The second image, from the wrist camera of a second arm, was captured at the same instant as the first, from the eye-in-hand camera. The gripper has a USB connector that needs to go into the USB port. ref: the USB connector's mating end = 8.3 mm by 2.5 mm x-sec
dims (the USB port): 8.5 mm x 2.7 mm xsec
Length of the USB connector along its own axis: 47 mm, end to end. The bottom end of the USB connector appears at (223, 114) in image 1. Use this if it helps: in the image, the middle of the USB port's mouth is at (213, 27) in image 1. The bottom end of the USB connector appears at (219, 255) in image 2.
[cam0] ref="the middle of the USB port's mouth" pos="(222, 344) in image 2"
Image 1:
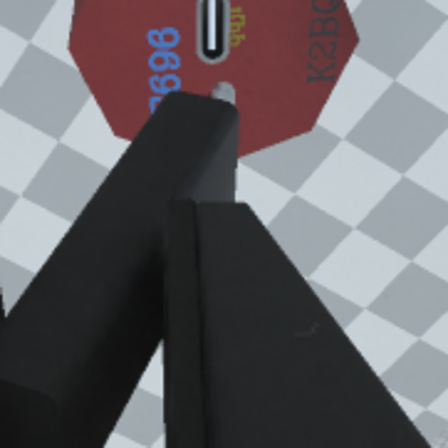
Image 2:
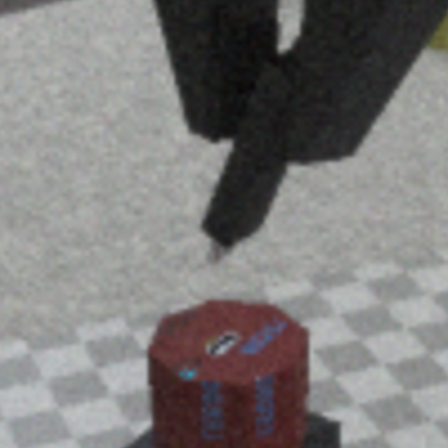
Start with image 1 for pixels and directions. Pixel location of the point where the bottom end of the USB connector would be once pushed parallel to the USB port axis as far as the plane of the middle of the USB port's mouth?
(213, 28)
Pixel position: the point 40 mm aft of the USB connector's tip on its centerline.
(59, 377)
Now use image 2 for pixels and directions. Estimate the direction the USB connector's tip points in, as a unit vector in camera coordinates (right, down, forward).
[-0.34, 0.64, 0.69]
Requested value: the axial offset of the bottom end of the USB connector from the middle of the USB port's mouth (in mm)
21.8 mm
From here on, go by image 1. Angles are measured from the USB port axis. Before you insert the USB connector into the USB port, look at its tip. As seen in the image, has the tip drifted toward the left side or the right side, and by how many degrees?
The right side, 22 degrees
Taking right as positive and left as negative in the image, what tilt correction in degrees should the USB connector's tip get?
-22°
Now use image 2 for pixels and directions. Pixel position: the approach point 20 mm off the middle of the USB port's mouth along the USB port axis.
(219, 262)
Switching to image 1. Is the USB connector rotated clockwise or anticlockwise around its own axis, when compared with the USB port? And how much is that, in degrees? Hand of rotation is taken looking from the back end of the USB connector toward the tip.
Clockwise, 2°
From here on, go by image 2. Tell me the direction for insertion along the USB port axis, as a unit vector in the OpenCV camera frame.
[0.01, 0.79, 0.62]
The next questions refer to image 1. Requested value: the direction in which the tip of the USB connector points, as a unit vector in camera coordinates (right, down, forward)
[0.38, -0.56, 0.74]
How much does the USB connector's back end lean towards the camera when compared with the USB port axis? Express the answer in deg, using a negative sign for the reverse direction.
-1
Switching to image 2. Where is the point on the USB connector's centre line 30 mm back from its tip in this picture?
(268, 137)
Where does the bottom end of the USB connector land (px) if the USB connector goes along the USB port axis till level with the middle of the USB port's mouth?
(222, 344)
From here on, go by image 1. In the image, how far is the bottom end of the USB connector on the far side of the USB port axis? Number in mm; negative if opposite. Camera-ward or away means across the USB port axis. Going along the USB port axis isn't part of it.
0.1
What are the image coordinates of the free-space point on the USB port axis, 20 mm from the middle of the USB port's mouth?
(222, 105)
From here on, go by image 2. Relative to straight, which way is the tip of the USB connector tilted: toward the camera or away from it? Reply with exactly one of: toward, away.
away
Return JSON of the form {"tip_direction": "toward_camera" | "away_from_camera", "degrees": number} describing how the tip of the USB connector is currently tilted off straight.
{"tip_direction": "away_from_camera", "degrees": 10}
